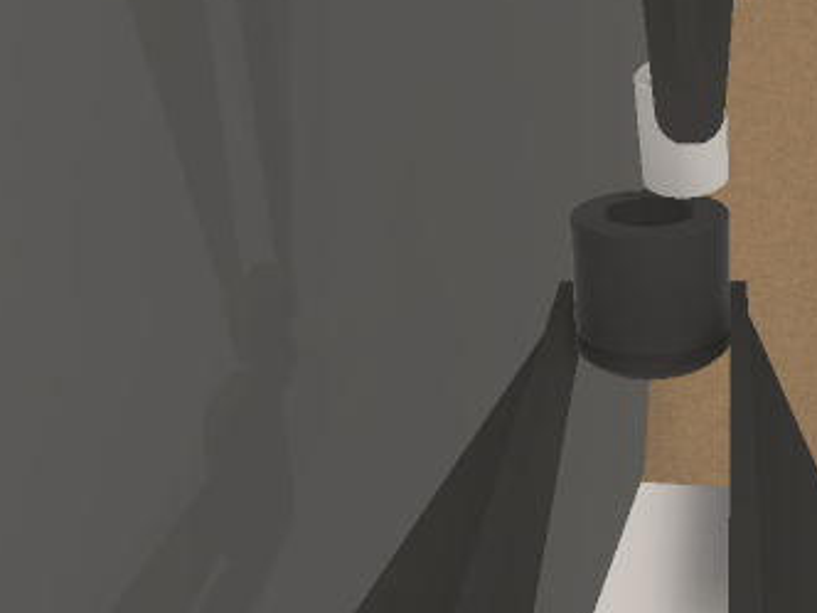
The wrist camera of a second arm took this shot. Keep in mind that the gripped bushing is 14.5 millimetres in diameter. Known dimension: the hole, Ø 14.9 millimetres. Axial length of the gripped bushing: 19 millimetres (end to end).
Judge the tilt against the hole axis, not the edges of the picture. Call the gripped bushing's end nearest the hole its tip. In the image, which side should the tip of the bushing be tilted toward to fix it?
Left

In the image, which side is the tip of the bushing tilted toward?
Right

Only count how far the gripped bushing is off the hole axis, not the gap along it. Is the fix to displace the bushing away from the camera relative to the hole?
No

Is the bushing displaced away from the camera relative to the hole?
Yes

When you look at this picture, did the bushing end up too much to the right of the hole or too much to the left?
right

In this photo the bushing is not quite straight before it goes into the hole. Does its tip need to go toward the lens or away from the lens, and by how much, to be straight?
Toward the lens, 13.3°
